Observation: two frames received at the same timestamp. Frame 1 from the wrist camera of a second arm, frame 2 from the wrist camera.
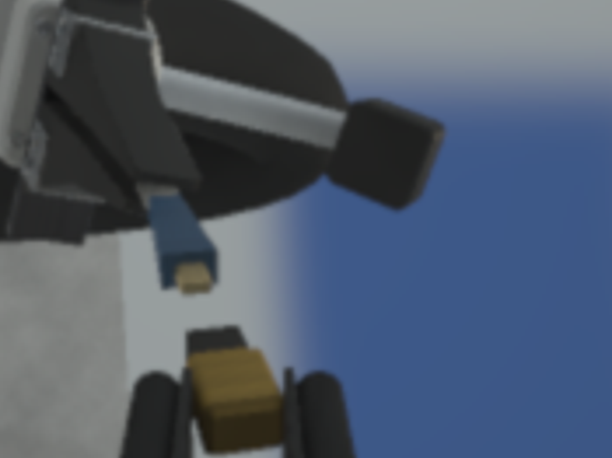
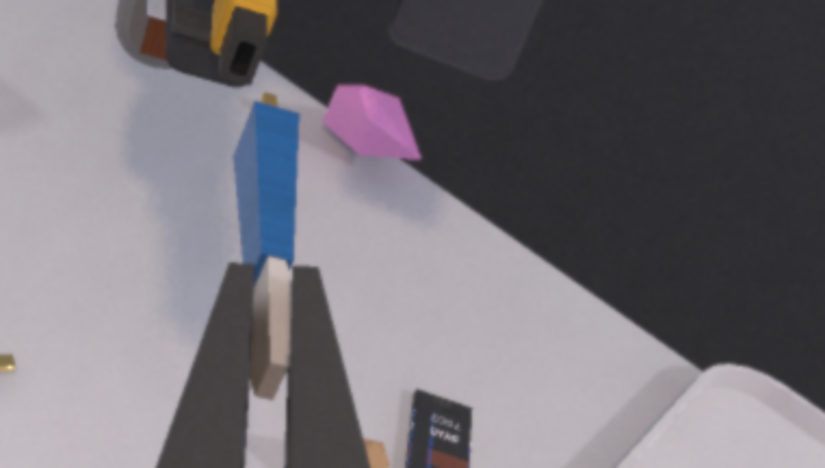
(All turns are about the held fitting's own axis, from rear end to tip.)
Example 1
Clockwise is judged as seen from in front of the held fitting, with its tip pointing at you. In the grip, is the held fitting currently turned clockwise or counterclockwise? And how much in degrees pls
Counterclockwise, 16.9 deg

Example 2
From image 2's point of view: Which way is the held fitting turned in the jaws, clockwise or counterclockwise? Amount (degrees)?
Clockwise, 16.9 deg

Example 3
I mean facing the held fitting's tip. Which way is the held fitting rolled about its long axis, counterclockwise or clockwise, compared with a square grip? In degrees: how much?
Counterclockwise, 16.9 deg

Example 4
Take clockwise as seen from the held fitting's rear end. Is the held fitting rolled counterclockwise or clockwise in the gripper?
Clockwise
